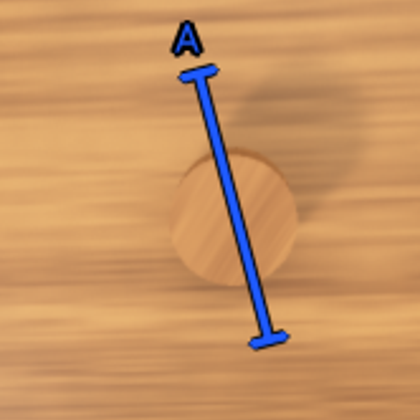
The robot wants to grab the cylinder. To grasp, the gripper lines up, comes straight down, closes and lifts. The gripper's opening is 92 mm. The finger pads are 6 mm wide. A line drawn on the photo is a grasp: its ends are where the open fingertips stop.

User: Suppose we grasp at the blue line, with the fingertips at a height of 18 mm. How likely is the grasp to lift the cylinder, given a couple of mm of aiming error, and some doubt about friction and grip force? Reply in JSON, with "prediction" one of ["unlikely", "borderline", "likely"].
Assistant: {"prediction": "likely"}
